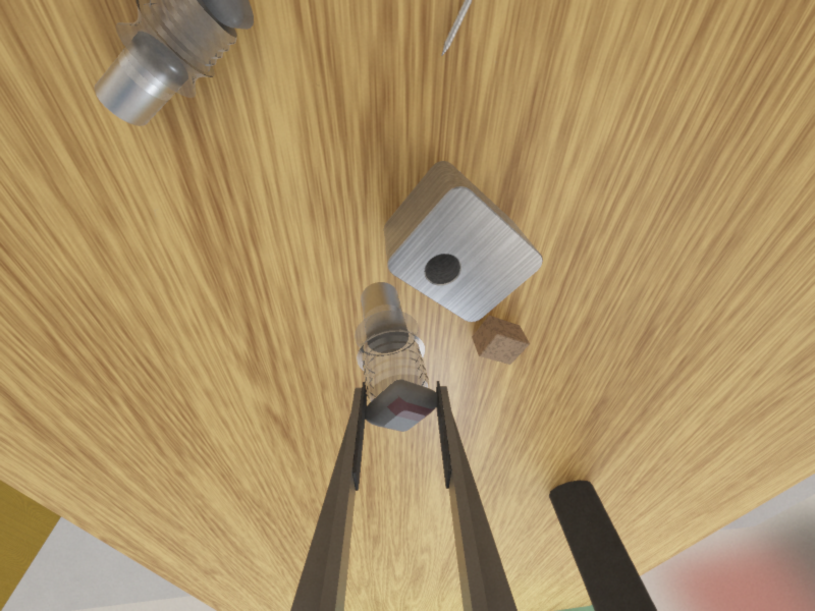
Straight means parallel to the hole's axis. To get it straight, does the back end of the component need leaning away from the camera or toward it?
Toward the camera
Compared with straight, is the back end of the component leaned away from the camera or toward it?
Away from the camera
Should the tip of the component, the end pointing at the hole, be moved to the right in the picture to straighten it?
Yes
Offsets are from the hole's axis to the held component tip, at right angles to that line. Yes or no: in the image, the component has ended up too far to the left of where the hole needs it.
Yes
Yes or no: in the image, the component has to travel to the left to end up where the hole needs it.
No
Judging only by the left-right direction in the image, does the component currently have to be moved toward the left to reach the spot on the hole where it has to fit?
No
